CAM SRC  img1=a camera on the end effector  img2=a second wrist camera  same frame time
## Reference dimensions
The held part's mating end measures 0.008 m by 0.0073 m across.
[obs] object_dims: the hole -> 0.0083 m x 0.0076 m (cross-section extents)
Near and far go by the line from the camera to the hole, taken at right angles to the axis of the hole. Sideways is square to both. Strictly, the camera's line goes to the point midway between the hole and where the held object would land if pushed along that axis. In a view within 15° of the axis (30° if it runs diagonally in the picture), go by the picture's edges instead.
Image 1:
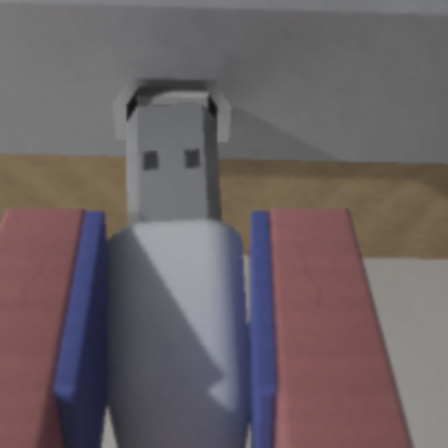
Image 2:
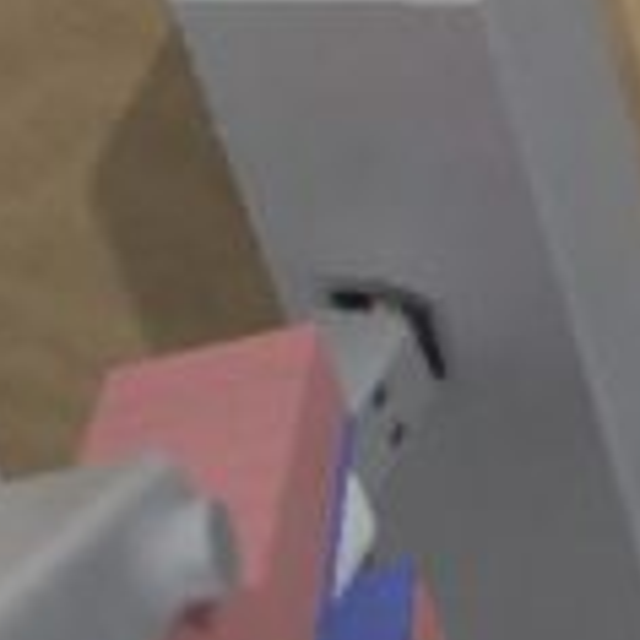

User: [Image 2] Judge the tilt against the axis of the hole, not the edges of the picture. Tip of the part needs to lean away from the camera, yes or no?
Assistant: Yes
